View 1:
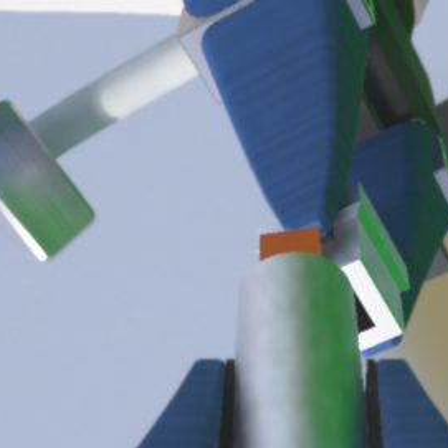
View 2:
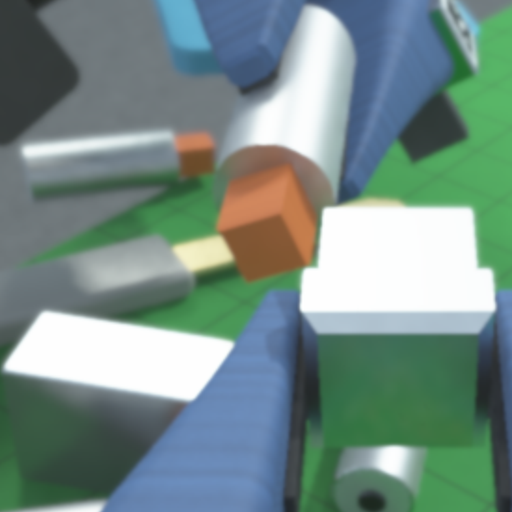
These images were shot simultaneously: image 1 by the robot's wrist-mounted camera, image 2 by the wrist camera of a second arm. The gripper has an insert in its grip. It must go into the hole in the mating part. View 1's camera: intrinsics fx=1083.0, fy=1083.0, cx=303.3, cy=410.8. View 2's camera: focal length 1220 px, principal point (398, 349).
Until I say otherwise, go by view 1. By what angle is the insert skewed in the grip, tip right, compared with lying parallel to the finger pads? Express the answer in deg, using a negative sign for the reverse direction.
-2

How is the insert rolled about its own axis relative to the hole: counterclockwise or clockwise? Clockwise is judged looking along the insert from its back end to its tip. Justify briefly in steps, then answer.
Across its tip, its midline runs from (265, 257) to (320, 250)
Matched to the hole, that would run from (268, 264) to (317, 242)
So it's rolled about 20° clockwise
=> Clockwise

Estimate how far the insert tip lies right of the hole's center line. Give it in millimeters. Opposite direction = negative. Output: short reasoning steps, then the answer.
Tip at (292, 253), hole at (336, 316)
Gap along the axis ≈ 5.0 mm
Pushed straight in, it lands at (292, 237)
Its miss has a component of 41.3 px left
Scale that way ≈ 5.92 px/mm
Offset = 41.3 / 5.92 = 7.0 mm
=> -7.0

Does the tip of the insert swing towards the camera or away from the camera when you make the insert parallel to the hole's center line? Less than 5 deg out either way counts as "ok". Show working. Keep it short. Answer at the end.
If it were straight, the insert would be seen about 32° from end-on
It's seen about 34° from end-on
Its back end leans 34 - 32 = 2° away from the camera, so its tip points towards the camera
=> ok

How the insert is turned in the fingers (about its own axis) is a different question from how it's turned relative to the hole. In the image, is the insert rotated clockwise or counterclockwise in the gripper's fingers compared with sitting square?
counterclockwise

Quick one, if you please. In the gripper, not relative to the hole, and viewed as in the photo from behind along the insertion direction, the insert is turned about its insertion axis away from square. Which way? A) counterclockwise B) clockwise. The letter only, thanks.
A

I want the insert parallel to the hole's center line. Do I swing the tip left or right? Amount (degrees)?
1 deg right

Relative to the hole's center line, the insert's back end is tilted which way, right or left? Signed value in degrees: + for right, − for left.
1

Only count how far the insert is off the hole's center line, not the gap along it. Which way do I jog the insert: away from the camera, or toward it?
away
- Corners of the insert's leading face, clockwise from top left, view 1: (261, 234), (316, 226), (323, 272), (269, 279)
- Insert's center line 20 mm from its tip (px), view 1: (296, 330)
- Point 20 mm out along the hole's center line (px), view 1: (340, 390)
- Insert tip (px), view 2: (263, 249)
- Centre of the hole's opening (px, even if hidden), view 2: (398, 266)
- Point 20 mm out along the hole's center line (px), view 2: (398, 182)
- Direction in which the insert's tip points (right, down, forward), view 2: [-0.03, 0.64, -0.77]
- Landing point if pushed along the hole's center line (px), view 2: (260, 272)
